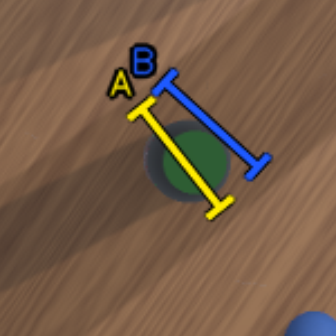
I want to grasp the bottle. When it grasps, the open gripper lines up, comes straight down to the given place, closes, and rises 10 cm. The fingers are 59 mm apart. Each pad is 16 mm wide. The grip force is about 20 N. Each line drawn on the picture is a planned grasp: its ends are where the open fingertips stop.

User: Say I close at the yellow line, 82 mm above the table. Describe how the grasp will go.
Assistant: It's held firmly, and lifts cleanly.
